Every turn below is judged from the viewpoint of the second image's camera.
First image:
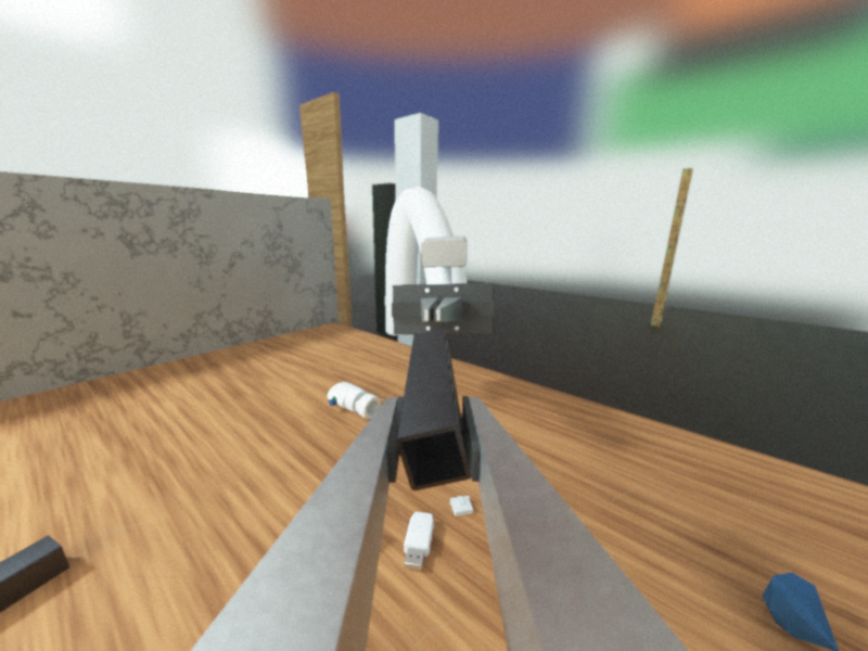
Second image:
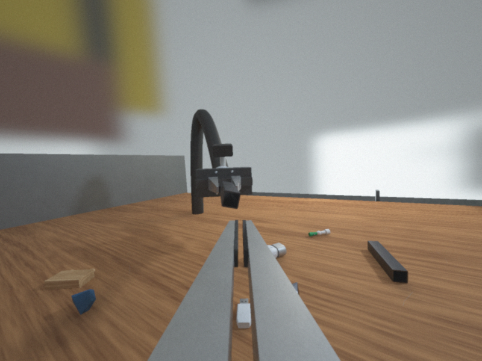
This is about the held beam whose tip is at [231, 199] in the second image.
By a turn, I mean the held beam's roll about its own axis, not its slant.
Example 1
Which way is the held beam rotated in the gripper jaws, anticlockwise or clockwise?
Clockwise

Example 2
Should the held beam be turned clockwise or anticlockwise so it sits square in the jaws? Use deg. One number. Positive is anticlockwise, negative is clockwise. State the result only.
14
